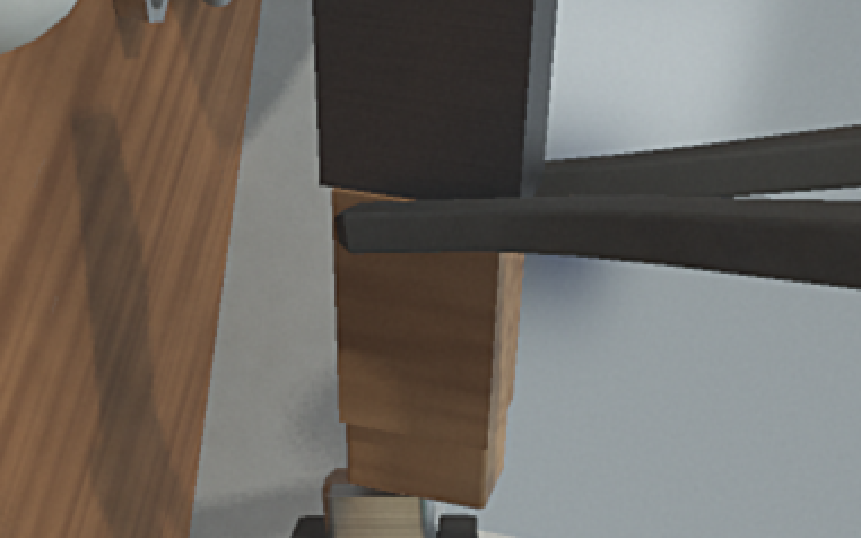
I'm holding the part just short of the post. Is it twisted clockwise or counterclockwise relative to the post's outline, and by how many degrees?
Clockwise, 13.8 degrees.
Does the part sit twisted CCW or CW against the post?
It sits twisted 13.8° CW.
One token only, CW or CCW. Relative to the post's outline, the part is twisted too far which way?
CW
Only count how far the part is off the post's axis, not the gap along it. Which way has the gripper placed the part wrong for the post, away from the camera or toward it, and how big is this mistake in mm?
Toward the camera, 3.5 mm.
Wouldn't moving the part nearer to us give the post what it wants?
No
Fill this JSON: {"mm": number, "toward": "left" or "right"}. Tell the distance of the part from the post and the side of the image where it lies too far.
{"mm": 7.2, "toward": "right"}
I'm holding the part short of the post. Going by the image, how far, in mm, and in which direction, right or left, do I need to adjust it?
7.2 mm, left
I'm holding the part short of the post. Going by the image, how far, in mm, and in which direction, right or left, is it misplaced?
7.2 mm, right
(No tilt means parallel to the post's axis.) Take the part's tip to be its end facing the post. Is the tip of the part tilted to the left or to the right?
The tip is tilted to the left.
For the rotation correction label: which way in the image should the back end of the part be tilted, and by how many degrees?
Left, 3.6°
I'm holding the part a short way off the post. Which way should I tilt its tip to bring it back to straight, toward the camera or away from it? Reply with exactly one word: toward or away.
toward
